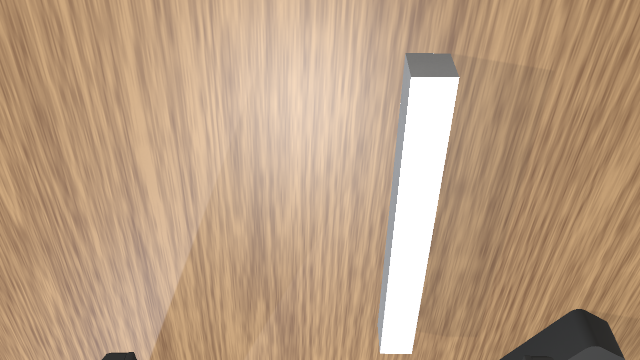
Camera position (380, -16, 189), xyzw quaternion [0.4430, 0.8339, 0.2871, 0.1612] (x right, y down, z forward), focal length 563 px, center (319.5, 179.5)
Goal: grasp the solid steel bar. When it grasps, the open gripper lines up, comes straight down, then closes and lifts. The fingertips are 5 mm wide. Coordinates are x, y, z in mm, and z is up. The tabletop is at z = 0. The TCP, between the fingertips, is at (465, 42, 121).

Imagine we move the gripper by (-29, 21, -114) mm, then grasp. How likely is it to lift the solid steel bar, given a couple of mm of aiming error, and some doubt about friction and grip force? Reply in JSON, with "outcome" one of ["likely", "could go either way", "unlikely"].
{"outcome": "could go either way"}

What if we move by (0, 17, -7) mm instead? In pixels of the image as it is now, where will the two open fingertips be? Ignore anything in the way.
(213, 355) and (564, 358)

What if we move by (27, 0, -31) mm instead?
(129, 307) and (417, 309)

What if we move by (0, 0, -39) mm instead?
(176, 229) and (481, 231)
